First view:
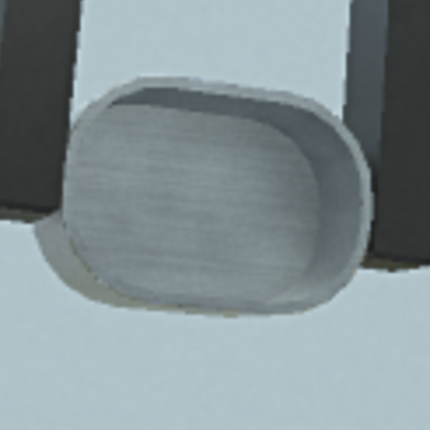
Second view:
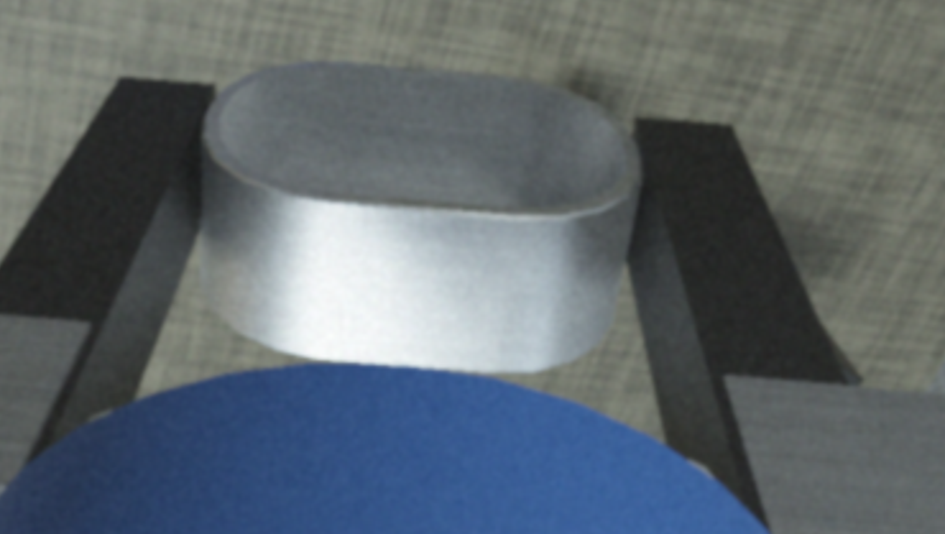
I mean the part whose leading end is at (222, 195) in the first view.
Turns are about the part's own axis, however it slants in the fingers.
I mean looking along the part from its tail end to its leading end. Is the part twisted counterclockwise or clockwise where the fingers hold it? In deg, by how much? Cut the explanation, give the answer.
1.4 degrees clockwise

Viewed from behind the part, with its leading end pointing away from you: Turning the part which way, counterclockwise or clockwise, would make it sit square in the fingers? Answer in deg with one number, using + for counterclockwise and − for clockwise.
1.4

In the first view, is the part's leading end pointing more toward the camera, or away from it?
Toward

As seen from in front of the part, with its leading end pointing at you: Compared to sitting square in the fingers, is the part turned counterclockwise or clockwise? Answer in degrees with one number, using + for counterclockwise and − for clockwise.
1.4

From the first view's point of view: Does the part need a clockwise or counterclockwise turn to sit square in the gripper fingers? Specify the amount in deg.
1.4 degrees clockwise
